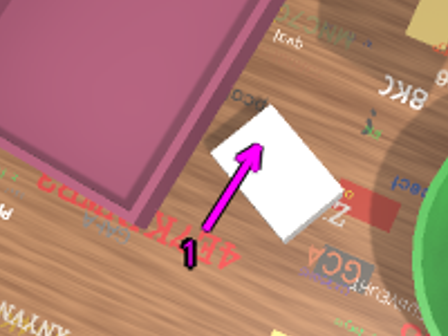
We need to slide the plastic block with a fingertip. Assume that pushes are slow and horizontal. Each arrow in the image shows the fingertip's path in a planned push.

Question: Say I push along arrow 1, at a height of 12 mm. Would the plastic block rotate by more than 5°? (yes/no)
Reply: yes
